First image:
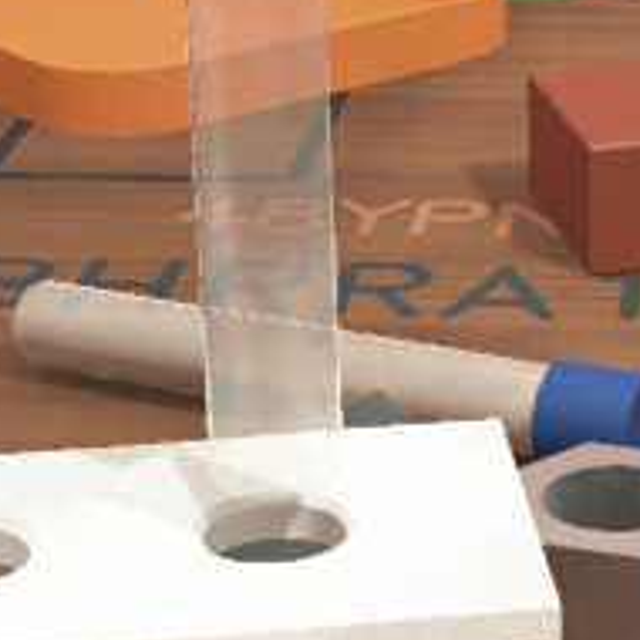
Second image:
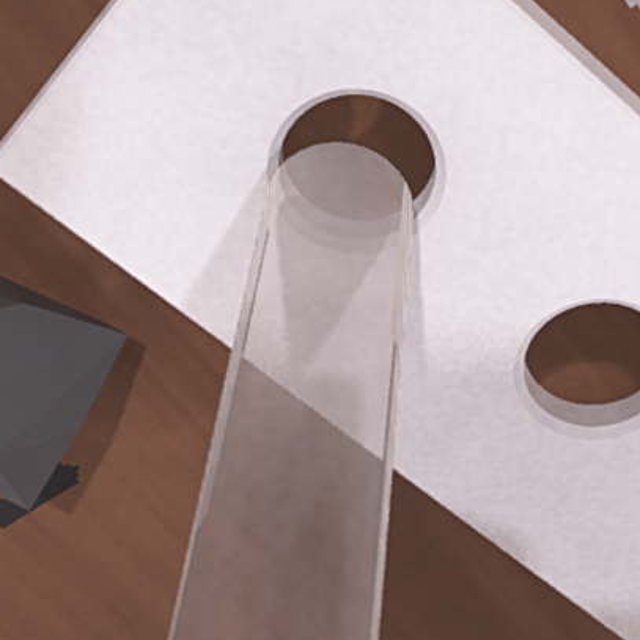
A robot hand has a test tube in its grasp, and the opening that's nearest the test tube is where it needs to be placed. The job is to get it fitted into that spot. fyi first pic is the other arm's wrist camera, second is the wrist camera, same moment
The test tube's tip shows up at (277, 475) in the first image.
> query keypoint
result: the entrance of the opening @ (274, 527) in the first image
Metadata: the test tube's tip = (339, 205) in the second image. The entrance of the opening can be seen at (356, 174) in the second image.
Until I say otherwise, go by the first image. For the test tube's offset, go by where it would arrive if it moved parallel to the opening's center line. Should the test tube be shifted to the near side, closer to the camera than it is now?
Yes
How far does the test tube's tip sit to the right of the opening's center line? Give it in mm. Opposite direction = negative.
0.5
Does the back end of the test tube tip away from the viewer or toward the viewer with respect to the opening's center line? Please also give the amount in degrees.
Away, 0.4°
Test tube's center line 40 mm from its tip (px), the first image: (256, 24)
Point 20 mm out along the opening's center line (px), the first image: (263, 309)
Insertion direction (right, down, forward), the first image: [0.01, 0.95, 0.30]
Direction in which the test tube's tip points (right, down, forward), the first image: [0.01, 0.95, 0.30]
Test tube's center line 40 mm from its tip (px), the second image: (289, 536)
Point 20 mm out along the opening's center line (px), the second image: (338, 309)
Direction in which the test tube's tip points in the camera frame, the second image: [0.09, -0.66, 0.75]
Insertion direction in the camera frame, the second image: [0.09, -0.65, 0.75]
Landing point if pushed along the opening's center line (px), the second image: (343, 178)
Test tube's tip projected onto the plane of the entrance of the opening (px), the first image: (279, 521)
